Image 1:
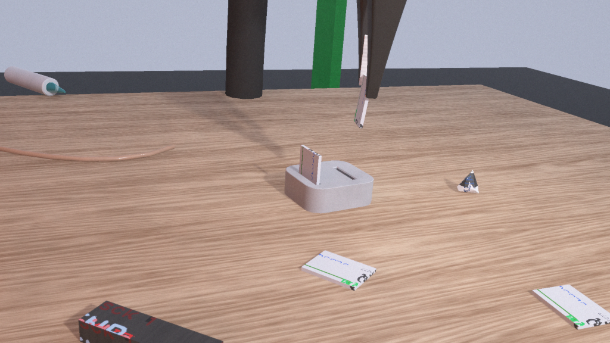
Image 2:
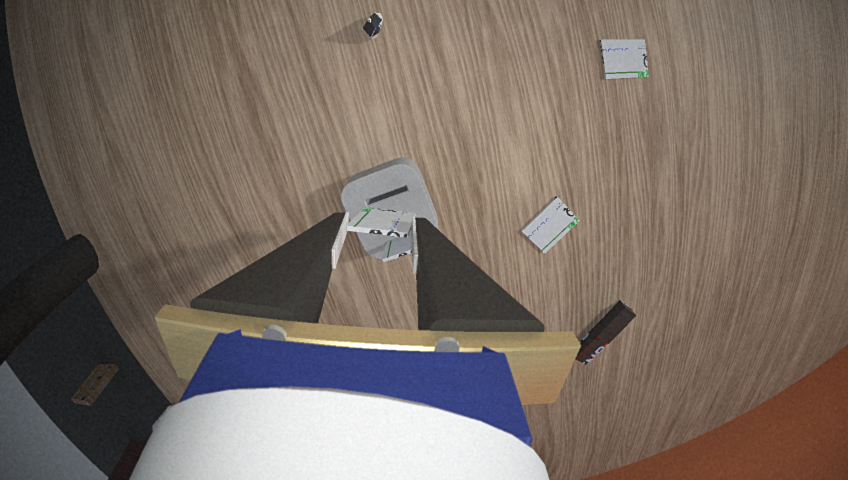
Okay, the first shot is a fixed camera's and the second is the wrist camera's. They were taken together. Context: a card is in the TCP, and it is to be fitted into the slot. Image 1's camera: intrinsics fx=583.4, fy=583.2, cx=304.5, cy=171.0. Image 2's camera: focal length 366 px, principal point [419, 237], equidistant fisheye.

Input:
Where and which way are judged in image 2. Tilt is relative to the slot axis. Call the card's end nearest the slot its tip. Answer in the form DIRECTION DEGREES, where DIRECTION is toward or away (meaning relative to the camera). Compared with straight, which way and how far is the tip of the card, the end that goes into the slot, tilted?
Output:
away 6.1
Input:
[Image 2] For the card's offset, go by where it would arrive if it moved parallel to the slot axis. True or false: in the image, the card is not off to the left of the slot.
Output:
True
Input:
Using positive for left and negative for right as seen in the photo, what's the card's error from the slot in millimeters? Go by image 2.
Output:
-4.3 mm
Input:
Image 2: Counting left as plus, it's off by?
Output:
-4.3 mm
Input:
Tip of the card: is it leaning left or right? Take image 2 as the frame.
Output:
Right.
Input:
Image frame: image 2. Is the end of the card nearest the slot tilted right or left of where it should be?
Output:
right
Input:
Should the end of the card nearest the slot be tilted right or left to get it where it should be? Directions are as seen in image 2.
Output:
left
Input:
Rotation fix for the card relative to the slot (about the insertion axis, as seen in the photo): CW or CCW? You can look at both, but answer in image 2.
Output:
CCW
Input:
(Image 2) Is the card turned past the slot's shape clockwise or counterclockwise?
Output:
clockwise
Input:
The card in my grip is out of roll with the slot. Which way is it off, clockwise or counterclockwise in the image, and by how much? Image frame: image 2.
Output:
Clockwise, by 25.8°.
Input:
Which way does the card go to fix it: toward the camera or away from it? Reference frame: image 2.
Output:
Away from the camera, 5.9 mm.
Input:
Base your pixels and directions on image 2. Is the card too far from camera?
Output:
No
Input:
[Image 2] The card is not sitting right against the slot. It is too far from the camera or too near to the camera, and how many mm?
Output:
Too near to the camera, by 5.9 mm.
